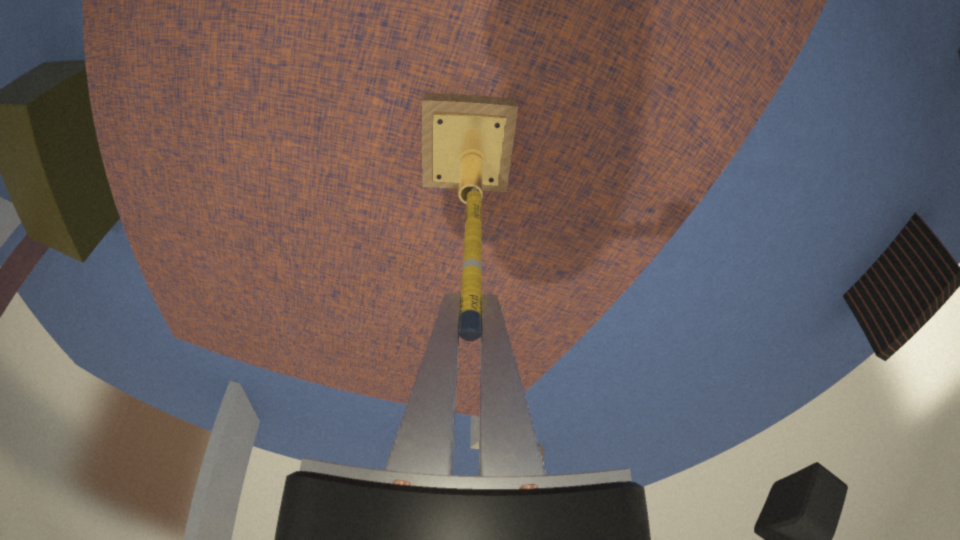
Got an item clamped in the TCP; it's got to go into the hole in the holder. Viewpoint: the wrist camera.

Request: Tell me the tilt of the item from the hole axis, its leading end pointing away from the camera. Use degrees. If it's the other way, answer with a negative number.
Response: 0.0
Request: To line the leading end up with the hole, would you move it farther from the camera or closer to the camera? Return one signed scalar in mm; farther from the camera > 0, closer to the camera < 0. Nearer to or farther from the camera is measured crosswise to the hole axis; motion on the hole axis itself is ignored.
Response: 7.9
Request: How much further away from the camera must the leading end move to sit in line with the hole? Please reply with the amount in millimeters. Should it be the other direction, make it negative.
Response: 7.9
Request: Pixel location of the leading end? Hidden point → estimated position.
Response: (474, 187)
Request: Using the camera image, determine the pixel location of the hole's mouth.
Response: (470, 194)
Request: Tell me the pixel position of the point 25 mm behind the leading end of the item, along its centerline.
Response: (473, 210)
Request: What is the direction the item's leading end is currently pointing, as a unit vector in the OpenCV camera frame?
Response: [0.02, -0.71, 0.70]
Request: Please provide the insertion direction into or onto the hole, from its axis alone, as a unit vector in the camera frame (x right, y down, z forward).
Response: [0.02, -0.71, 0.70]
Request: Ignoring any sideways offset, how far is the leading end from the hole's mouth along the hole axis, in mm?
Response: 3.5 mm
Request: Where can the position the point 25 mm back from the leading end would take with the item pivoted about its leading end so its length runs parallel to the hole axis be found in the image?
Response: (473, 210)
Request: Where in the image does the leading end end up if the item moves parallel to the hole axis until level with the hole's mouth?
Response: (474, 184)
